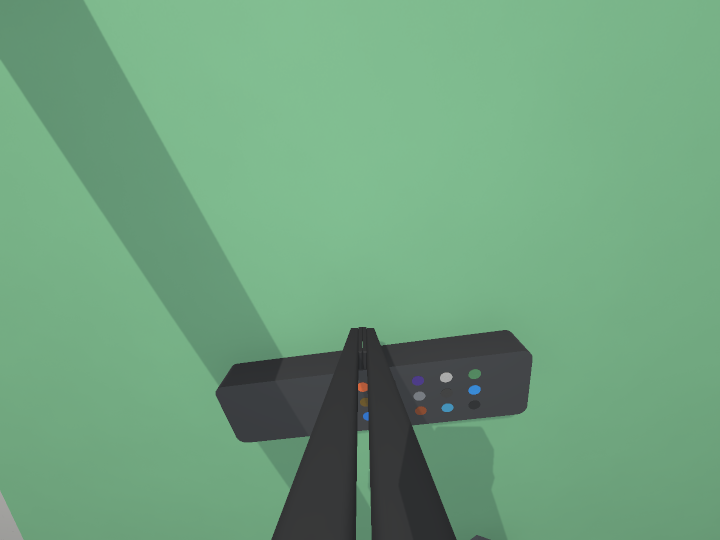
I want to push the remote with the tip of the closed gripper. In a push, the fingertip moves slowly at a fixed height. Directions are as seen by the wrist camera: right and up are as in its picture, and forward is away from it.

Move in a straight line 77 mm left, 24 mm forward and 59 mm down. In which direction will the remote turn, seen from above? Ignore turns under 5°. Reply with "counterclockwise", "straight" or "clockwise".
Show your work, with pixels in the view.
The push goes from (362, 334) to (242, 416).
In the view, it goes mostly left.
The center of mass is at (371, 388). Projected to the push's height, it's at (372, 394).
The push's line passes above the center of mass.
Pushing left, above the center of mass, turns it counterclockwise.
Answer: counterclockwise

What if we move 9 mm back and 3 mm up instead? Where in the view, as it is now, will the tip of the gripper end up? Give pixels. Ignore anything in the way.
(362, 333)

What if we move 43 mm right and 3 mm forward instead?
(438, 333)
